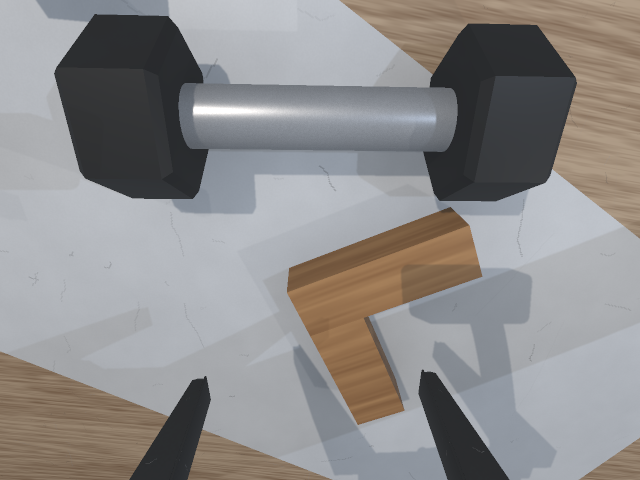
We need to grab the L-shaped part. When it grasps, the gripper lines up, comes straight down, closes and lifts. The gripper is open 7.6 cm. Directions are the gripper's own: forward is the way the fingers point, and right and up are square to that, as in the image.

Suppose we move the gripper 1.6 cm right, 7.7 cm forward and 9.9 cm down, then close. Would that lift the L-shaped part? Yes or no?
No

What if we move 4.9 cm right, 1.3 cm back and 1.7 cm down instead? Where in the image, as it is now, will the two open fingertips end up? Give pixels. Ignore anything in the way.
(346, 448) and (561, 440)

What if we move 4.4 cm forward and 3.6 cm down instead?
(240, 372) and (388, 368)

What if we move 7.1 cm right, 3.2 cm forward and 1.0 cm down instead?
(387, 344) and (552, 339)

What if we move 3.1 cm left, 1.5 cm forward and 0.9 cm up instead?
(134, 340) and (332, 335)

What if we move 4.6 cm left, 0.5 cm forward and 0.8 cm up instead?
(80, 364) and (292, 357)

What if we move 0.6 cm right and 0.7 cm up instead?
(223, 373) and (438, 367)

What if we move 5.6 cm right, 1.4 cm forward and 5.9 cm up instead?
(366, 216) and (594, 211)

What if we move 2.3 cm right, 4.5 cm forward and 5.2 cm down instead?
(287, 390) and (429, 386)
